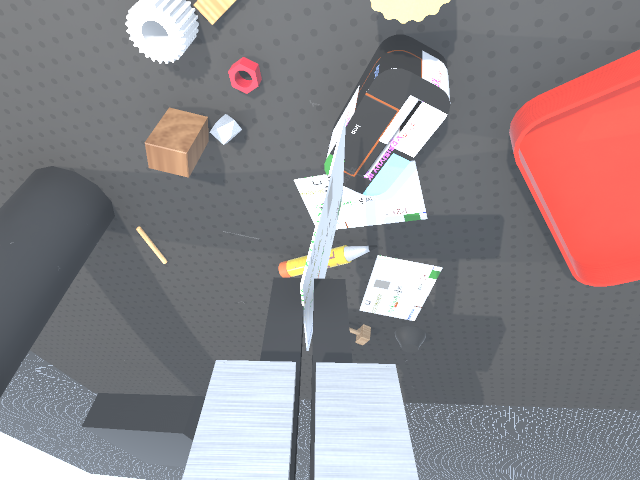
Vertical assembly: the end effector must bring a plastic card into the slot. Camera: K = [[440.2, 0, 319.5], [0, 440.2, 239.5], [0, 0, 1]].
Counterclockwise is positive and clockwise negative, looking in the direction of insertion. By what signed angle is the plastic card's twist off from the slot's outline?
+24°
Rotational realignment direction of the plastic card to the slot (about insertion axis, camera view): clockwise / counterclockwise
clockwise
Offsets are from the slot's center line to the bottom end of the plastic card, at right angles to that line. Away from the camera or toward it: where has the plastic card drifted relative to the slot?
Toward it
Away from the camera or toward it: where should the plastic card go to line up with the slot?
Away from it
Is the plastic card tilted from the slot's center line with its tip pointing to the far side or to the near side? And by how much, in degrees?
near side, 6°
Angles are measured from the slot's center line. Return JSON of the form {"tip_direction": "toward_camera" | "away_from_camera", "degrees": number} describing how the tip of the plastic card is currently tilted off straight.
{"tip_direction": "toward_camera", "degrees": 6}
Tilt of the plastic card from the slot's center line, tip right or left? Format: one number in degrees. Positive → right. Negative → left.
2
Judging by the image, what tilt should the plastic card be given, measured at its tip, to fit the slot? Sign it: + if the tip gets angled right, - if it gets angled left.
-2°
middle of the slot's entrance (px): [391, 142]
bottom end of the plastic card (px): [343, 160]
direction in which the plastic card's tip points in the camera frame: [0.19, -0.80, 0.57]
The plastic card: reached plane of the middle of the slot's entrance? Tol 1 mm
no
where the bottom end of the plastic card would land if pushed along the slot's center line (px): [350, 123]
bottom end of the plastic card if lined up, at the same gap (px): [388, 180]
